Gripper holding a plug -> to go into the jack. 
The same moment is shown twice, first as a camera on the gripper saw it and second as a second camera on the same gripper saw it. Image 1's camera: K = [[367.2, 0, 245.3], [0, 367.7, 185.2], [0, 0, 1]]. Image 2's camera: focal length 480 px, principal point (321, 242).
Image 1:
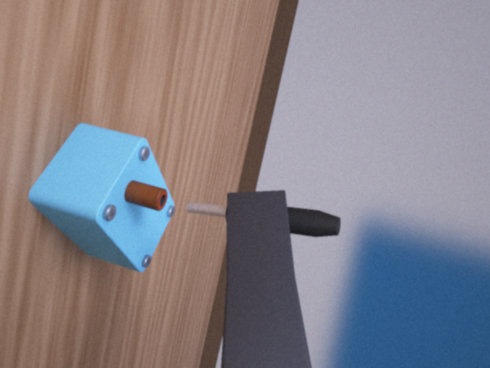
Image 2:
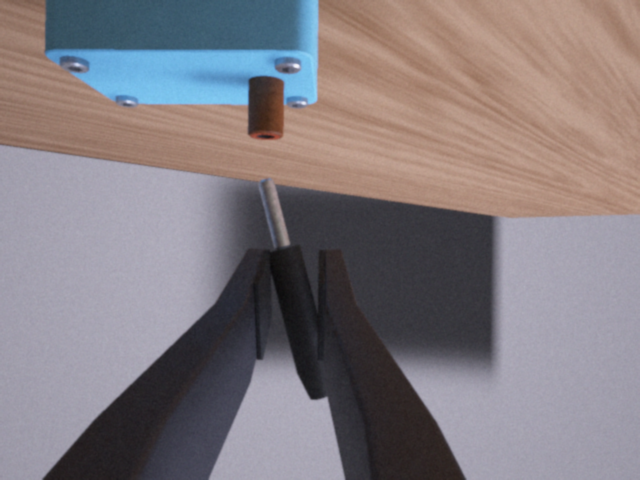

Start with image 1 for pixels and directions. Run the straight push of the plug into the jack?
Not yet. Swing the plug's back end 7° toward the bottom of the picture and 13° further from the camera, pivoting on its tip. Then slide it straight in.
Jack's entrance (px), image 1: (162, 200)
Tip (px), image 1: (188, 207)
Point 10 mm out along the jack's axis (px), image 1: (186, 206)
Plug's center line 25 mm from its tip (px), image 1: (248, 214)
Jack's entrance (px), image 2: (265, 136)
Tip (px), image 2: (265, 179)
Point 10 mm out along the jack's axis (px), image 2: (265, 176)
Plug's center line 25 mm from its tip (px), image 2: (289, 275)
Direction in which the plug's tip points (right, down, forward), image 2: [-0.25, -0.97, 0.00]
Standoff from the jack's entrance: 11 mm
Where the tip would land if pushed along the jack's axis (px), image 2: (265, 136)
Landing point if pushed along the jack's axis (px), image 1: (162, 199)
